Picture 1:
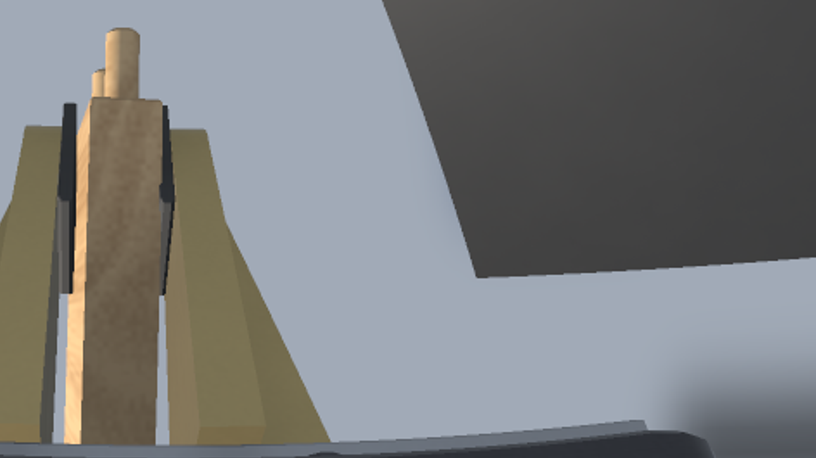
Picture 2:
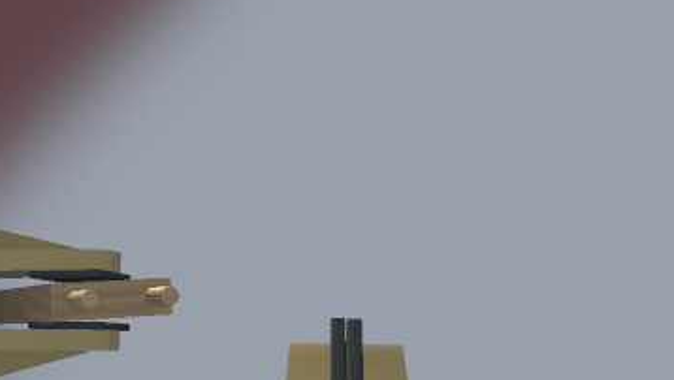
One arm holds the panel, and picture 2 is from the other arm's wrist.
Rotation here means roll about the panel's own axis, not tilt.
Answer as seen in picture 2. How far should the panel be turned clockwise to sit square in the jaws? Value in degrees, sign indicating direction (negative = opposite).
5
